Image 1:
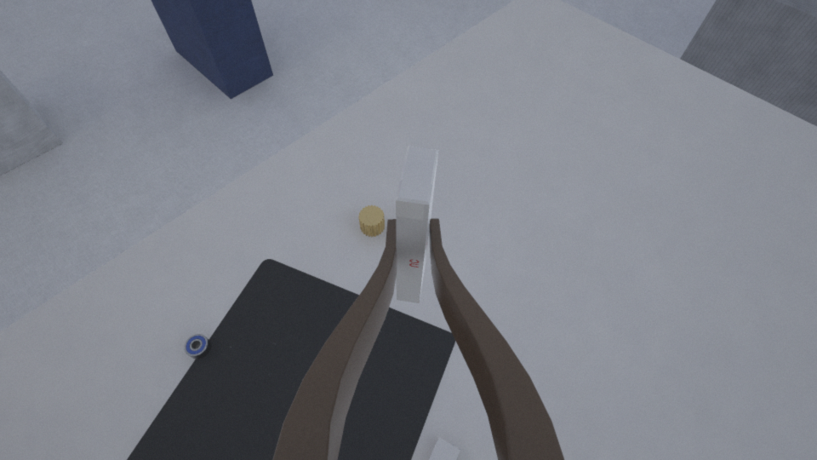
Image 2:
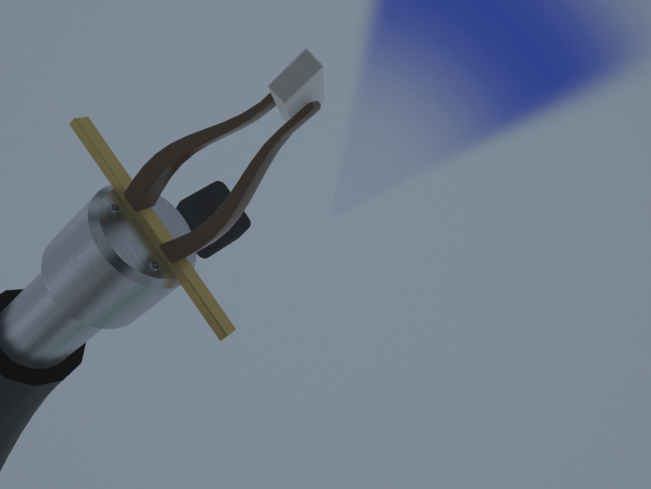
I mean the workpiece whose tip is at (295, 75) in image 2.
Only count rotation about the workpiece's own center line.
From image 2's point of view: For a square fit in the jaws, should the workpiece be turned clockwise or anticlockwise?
clockwise
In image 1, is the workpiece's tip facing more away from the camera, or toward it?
away
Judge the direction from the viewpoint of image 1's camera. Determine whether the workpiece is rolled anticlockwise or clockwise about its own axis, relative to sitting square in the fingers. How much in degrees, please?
clockwise, 9.4°
